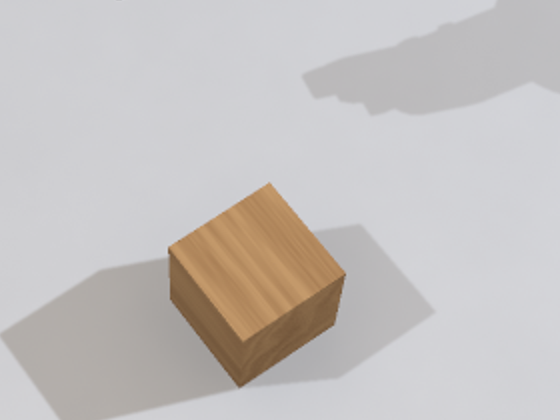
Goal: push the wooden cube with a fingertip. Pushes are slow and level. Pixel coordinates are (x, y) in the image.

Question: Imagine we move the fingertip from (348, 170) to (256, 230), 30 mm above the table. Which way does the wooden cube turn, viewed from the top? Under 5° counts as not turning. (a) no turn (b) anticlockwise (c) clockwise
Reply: b
